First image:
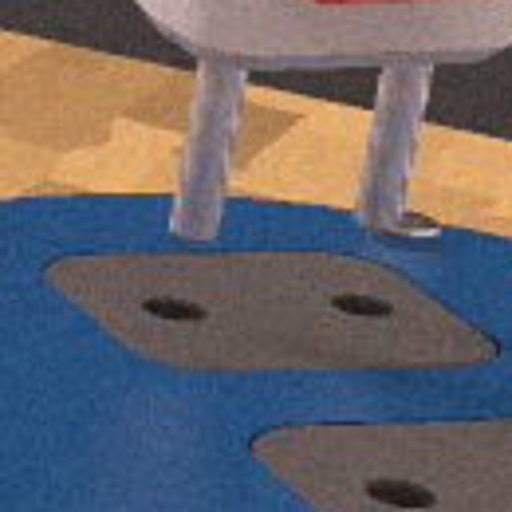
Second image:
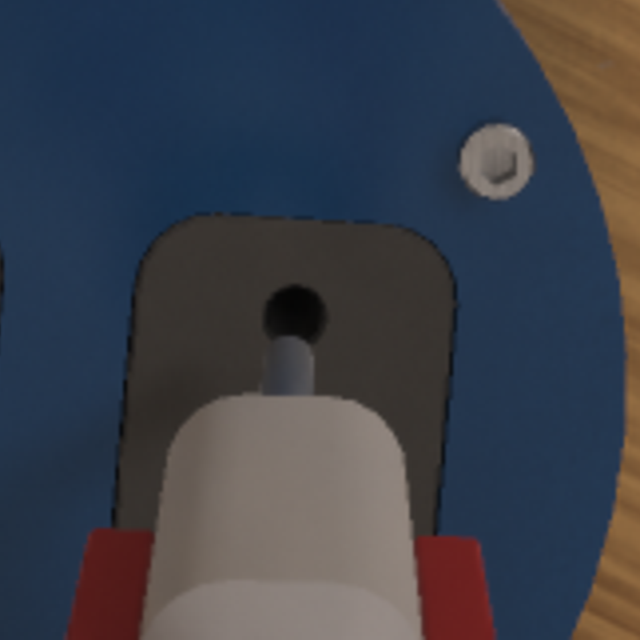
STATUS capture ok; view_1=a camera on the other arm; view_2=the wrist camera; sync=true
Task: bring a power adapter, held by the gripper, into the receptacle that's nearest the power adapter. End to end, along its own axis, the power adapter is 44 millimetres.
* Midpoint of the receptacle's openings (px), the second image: (285,424)
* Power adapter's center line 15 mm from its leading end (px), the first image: (316,72)
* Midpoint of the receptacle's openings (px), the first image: (269,307)
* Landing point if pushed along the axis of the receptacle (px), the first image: (270,308)
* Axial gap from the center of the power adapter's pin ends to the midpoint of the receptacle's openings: 7 mm

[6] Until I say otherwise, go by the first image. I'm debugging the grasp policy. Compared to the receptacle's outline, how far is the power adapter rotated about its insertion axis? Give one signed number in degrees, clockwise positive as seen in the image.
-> -4°

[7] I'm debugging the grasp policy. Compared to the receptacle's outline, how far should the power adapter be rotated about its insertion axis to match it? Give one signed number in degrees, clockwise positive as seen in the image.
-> 4°
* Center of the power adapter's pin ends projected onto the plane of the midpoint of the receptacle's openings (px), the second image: (281,424)
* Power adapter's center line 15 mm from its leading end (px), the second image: (282,583)

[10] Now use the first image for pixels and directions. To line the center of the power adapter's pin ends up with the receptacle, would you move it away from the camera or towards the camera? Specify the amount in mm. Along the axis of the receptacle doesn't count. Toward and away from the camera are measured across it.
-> 0 mm

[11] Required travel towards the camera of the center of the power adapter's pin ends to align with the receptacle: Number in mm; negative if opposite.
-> 0
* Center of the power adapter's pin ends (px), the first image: (284,230)

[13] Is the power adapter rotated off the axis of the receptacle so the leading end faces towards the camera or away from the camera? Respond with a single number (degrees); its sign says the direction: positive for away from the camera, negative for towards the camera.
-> 4

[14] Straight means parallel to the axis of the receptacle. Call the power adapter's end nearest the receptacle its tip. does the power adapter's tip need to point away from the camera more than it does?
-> no
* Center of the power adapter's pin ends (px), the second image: (285,472)
